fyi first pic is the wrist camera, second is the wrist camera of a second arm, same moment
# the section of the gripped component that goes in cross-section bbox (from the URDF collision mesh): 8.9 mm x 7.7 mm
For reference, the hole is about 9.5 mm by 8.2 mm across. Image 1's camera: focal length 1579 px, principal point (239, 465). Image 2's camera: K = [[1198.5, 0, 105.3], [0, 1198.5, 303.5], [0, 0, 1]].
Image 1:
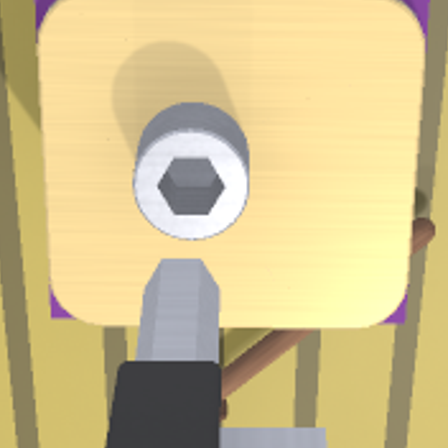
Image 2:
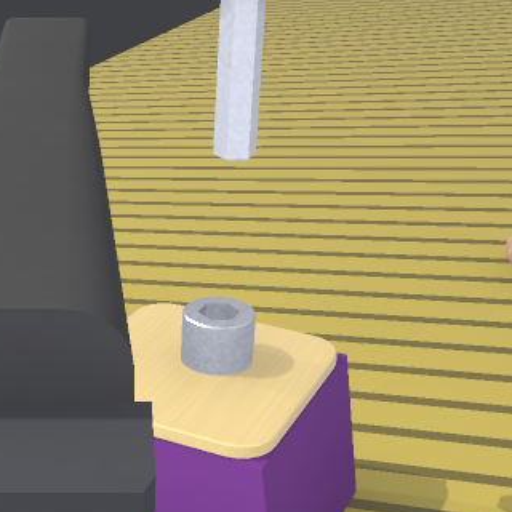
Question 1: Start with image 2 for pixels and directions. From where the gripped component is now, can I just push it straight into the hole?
No. Shift the gripped component 1 mm to the left. Then slide it straight in.
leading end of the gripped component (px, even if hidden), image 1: (182, 286)
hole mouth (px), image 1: (191, 186)
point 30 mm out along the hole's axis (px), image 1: (184, 276)
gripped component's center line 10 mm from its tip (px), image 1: (179, 324)
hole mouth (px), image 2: (219, 311)
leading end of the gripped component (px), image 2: (234, 155)
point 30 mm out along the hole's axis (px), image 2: (226, 183)
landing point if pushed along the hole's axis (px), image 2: (225, 312)
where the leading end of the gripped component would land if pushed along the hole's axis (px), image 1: (190, 176)
